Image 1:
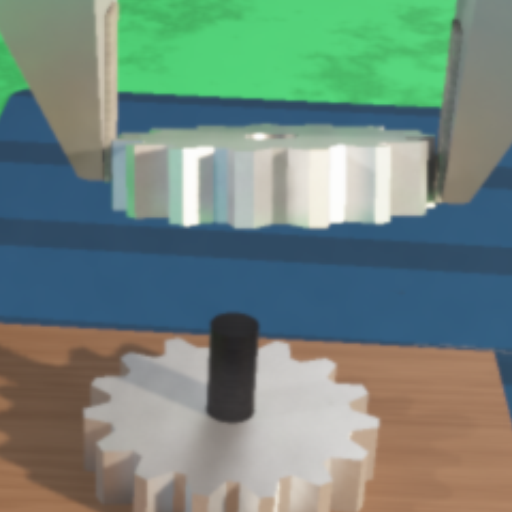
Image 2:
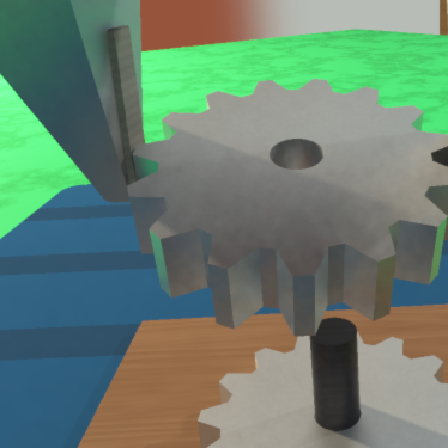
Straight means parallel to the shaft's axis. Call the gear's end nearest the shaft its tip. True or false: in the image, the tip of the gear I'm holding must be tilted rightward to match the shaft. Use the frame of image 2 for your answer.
True

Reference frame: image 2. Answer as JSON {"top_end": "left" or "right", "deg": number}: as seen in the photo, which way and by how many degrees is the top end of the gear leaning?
{"top_end": "right", "deg": 3}

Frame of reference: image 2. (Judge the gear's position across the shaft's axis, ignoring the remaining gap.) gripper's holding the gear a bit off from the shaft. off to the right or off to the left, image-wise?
to the left

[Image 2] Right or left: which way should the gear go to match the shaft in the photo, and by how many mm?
Right, 5.1 mm

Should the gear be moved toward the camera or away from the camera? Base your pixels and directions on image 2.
toward the camera

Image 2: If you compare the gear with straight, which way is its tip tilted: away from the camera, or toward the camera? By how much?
Away from the camera, 18 degrees
